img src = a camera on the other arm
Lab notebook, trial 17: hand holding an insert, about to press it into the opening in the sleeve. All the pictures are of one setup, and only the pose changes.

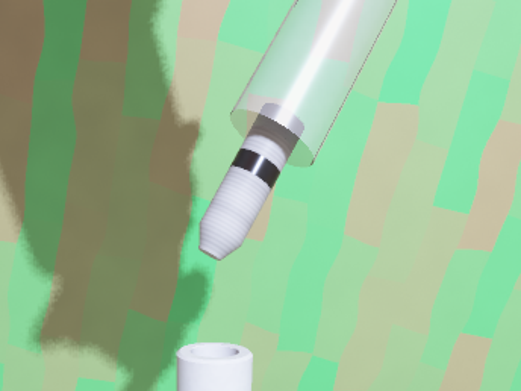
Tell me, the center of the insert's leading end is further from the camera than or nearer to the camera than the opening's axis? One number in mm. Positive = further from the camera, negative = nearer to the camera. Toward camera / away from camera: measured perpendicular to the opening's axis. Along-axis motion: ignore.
-3.1
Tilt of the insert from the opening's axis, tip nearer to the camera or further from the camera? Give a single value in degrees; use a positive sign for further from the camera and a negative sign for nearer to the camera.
-15
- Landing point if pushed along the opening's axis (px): [207, 357]

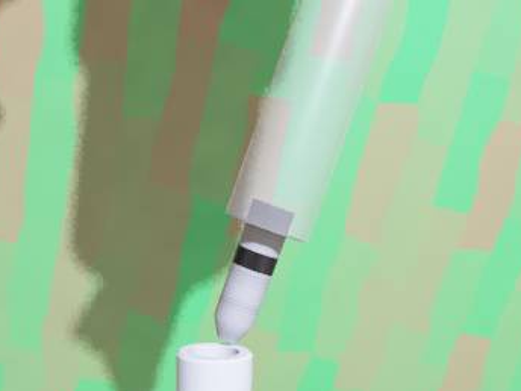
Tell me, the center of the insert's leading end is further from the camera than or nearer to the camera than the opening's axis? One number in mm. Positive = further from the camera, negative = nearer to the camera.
+4.2
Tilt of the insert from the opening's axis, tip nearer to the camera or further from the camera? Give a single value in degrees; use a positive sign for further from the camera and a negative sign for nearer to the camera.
0
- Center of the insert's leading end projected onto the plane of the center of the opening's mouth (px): [227, 343]

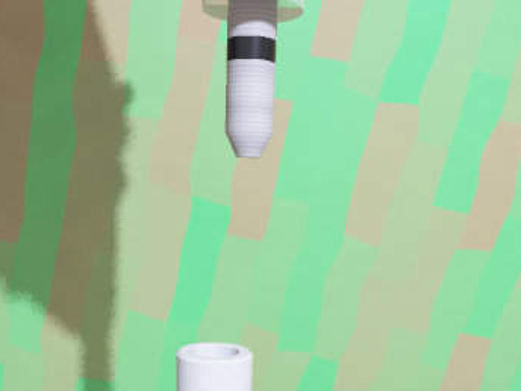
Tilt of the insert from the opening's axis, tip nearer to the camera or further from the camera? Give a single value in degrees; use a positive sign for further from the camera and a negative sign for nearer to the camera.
0
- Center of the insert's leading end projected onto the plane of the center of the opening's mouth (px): [241, 351]

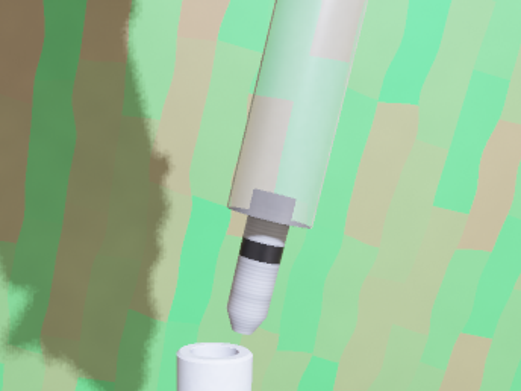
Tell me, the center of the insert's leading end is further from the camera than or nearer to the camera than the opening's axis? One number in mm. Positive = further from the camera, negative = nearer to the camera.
+5.1
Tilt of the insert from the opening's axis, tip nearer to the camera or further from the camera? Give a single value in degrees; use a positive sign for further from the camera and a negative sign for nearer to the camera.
+3
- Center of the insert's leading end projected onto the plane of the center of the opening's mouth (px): [241, 342]

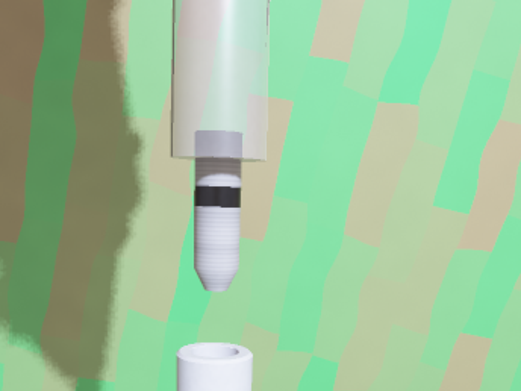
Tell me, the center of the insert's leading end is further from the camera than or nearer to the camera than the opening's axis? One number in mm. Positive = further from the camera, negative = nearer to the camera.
0.0
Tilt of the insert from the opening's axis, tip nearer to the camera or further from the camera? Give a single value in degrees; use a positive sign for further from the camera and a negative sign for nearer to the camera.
0
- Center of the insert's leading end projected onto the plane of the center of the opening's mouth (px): [214, 350]

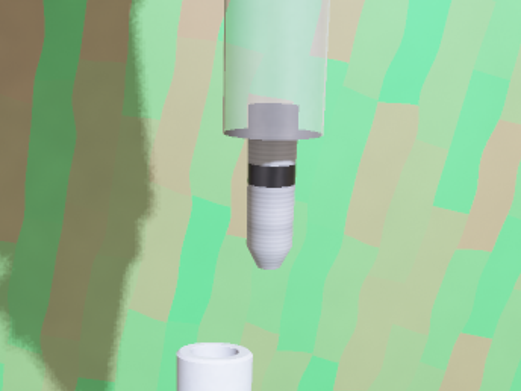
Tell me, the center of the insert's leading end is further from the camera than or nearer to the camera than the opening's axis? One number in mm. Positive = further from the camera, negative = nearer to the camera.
+0.1
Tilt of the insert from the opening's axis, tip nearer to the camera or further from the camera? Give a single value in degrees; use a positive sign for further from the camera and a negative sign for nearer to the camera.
+11
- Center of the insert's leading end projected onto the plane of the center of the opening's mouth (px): [265, 352]

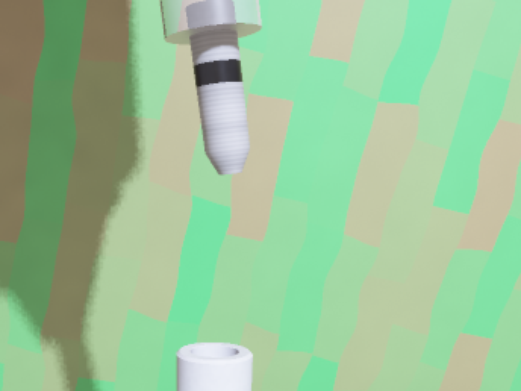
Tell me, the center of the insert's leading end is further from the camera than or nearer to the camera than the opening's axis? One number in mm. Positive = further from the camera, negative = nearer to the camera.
+3.3
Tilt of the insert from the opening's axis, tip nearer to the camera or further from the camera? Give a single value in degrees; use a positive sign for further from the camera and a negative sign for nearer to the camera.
+3
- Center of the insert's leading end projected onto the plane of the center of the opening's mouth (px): [226, 344]

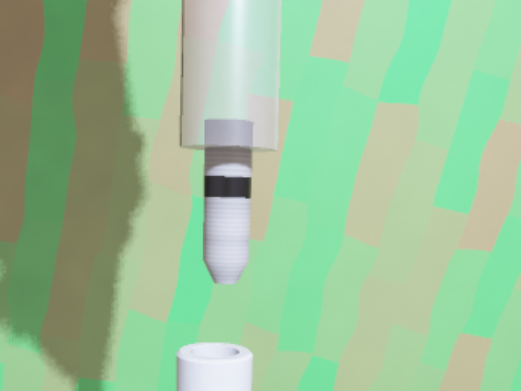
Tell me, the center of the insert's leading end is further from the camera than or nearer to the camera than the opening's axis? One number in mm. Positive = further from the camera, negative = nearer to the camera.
-1.3
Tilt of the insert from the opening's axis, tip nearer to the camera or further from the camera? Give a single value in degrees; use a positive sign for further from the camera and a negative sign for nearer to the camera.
0
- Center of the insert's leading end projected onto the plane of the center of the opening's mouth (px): [223, 353]
